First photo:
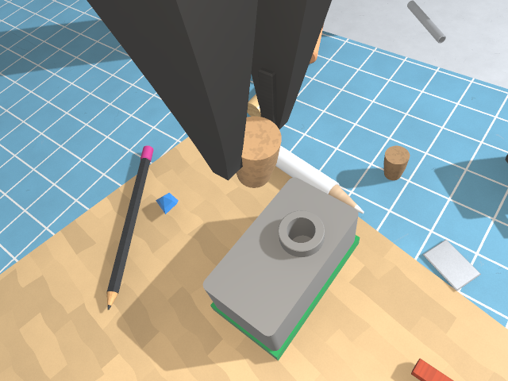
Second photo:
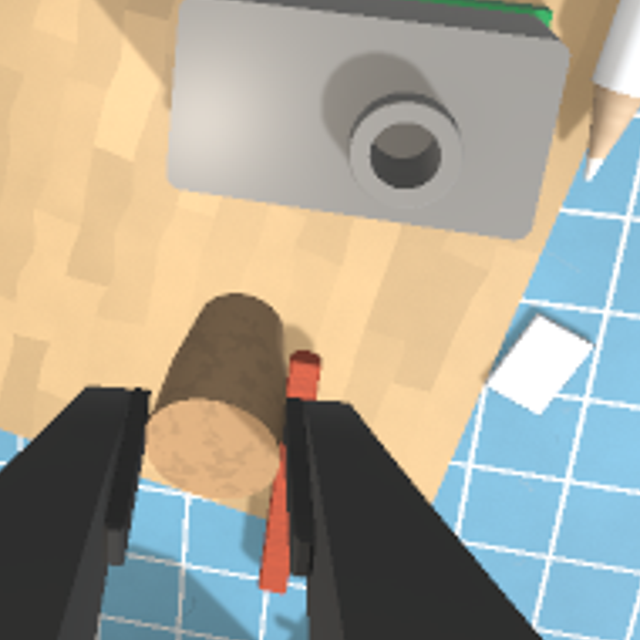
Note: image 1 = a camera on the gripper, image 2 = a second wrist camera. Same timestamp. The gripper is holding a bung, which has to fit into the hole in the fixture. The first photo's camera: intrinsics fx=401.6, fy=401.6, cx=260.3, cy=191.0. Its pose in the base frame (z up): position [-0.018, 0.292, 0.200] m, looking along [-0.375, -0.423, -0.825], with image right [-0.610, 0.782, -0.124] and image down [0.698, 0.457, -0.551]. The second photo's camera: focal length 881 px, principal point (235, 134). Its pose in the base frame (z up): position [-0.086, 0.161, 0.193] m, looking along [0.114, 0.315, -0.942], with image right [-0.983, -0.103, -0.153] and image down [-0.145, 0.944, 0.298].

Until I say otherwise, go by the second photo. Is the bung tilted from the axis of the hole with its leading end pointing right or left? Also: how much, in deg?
0°
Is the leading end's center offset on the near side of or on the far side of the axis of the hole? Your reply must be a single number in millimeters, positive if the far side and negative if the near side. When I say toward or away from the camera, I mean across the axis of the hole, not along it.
-0.2
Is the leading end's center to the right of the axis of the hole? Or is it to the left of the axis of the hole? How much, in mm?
25.4 mm left
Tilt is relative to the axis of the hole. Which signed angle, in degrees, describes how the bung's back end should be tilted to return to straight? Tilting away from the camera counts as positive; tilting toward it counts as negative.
-11°
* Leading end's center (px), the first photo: (253, 173)
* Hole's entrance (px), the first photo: (301, 230)
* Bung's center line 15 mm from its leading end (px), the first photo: (254, 150)
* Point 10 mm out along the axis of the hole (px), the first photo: (300, 221)
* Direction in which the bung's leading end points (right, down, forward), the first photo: [-0.03, 0.46, 0.89]
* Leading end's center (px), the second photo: (240, 327)
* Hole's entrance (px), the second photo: (405, 156)
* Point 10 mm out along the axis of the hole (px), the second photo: (406, 171)
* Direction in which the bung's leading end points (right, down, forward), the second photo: [0.16, -0.47, 0.87]
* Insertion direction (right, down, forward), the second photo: [0.15, -0.30, 0.94]
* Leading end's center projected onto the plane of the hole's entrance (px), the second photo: (294, 144)
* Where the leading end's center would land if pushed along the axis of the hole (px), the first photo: (275, 265)
